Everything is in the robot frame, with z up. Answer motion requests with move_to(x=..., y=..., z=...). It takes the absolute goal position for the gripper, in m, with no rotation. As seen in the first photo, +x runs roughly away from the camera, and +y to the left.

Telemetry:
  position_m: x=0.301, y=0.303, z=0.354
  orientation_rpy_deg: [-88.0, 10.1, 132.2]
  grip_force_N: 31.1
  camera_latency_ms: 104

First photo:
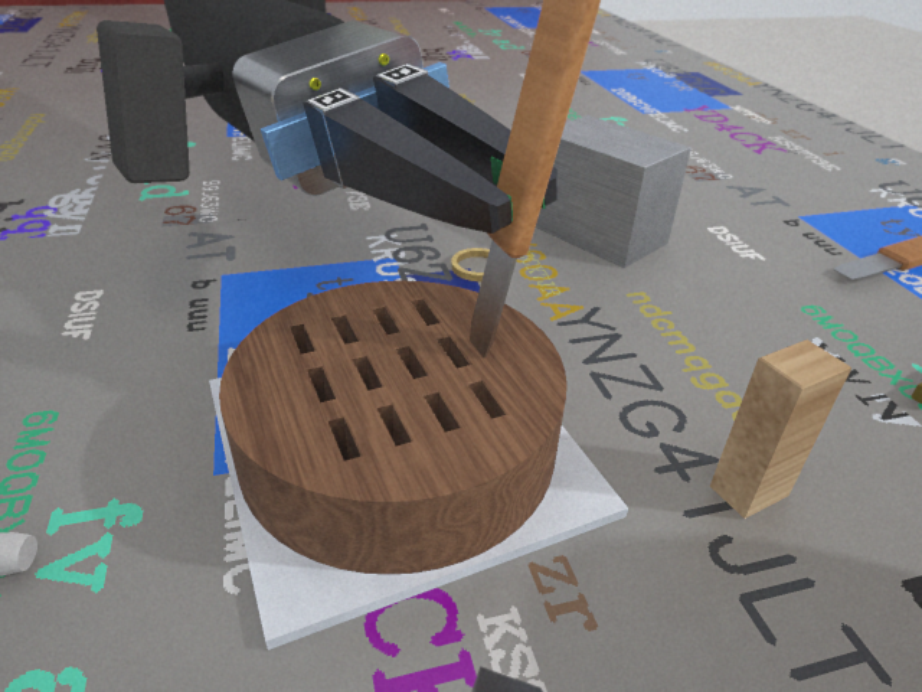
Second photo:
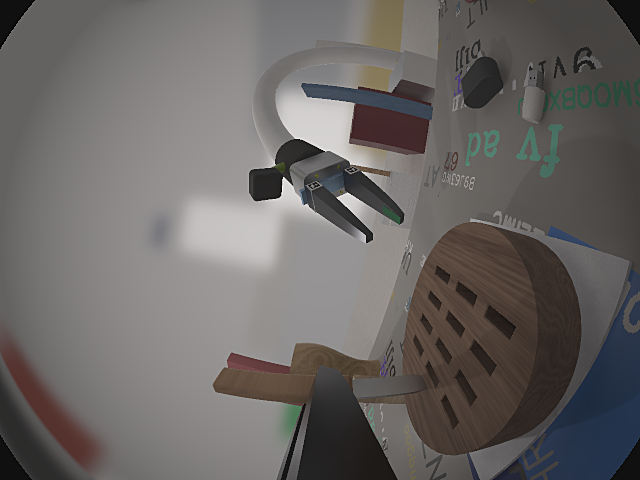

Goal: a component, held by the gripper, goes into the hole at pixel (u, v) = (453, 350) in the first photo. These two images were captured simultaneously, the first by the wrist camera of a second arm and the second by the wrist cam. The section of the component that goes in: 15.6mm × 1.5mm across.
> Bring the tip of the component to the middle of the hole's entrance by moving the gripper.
move_to(x=0.299, y=0.312, z=0.354)

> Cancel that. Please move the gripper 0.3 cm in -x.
move_to(x=0.298, y=0.303, z=0.354)
